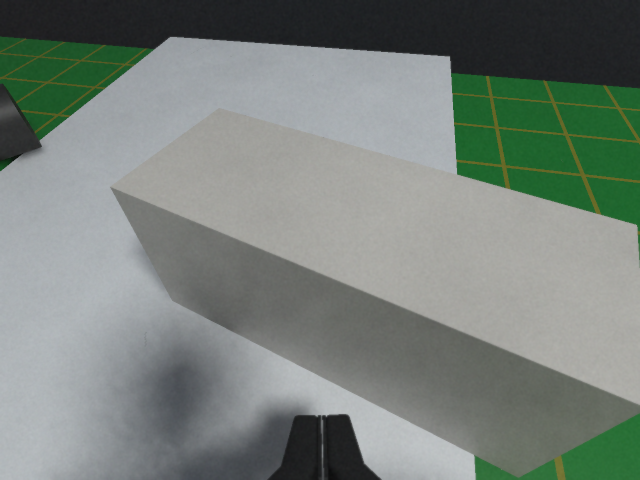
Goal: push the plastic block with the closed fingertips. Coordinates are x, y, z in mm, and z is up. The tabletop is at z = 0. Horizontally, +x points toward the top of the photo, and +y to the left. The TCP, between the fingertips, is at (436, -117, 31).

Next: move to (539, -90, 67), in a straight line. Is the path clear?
No.

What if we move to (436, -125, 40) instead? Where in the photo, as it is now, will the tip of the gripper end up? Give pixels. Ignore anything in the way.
(357, 423)

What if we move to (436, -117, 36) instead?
(322, 429)

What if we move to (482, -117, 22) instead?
(321, 301)
